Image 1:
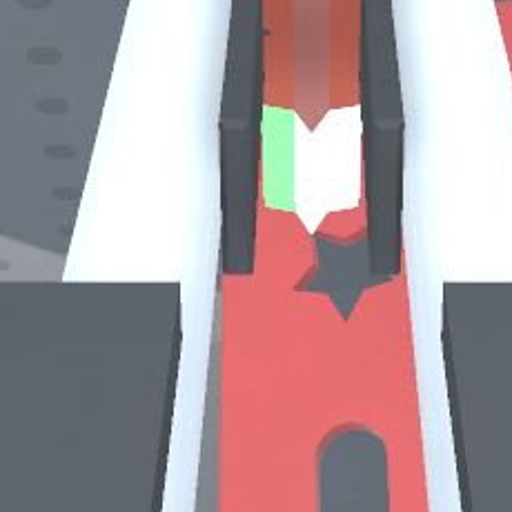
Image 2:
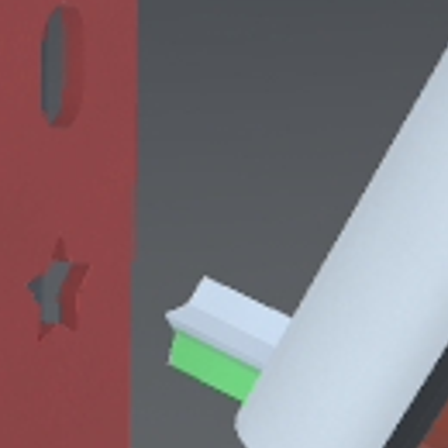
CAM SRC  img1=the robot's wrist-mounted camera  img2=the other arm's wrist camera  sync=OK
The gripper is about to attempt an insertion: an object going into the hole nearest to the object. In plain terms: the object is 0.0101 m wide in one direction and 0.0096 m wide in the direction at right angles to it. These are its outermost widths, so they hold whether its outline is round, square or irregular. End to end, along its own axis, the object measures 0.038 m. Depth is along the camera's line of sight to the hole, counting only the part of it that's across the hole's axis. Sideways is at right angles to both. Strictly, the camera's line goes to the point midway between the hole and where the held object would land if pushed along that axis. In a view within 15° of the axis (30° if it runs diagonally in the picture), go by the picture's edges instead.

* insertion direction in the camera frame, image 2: [-0.75, -0.17, 0.64]
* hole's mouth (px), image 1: x=343, y=266
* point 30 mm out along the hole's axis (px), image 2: x=296, y=328
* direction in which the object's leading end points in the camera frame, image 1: [0.00, 0.73, 0.68]
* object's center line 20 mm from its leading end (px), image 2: x=332, y=390
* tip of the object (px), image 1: x=311, y=194
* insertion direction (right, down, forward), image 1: [0.21, 0.57, 0.79]
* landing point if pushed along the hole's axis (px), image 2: x=59, y=300
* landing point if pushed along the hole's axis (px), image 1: x=343, y=258
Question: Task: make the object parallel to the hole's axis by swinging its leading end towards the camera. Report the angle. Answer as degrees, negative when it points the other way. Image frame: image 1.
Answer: -5
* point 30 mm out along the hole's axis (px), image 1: x=286, y=151
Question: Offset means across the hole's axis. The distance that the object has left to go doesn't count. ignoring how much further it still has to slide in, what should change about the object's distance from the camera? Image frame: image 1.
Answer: make it closer
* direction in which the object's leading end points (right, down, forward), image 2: [-0.59, -0.40, 0.71]
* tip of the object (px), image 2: x=195, y=322
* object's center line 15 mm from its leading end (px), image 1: x=311, y=104
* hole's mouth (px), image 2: x=59, y=291
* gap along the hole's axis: 17.7 mm
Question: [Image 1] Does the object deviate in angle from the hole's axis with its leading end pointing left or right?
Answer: left
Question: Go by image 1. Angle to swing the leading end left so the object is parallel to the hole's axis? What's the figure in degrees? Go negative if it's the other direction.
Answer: -16
